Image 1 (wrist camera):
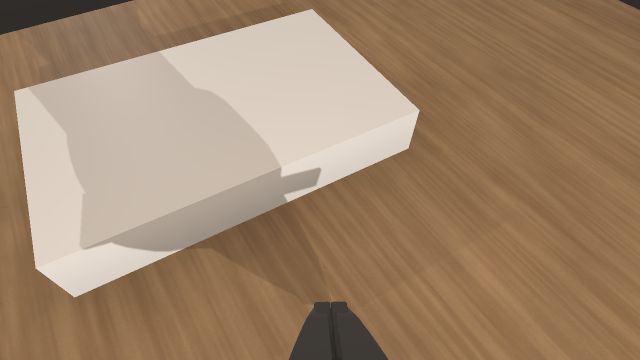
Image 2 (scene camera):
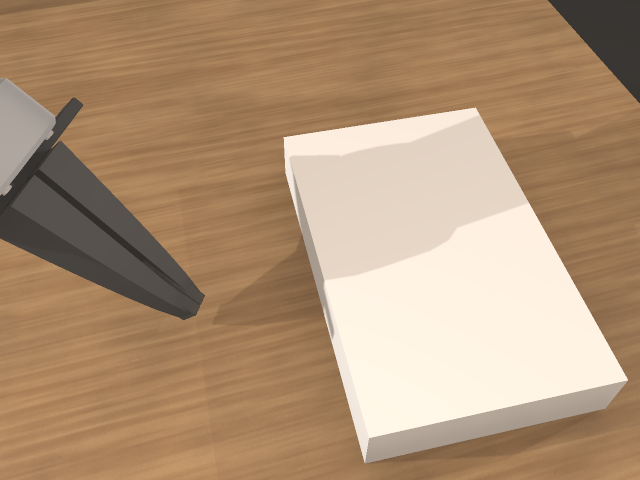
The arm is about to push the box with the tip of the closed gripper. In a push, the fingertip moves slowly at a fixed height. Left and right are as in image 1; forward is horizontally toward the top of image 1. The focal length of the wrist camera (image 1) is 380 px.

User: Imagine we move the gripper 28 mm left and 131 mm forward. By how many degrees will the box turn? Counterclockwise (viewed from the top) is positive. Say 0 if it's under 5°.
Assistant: 29

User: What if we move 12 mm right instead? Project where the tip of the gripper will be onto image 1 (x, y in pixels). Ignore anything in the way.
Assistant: (358, 315)

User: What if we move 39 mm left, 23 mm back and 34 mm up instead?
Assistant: (206, 353)

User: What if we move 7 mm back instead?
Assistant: (330, 332)

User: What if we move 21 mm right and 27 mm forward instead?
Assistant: (375, 256)

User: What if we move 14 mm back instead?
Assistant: (331, 350)
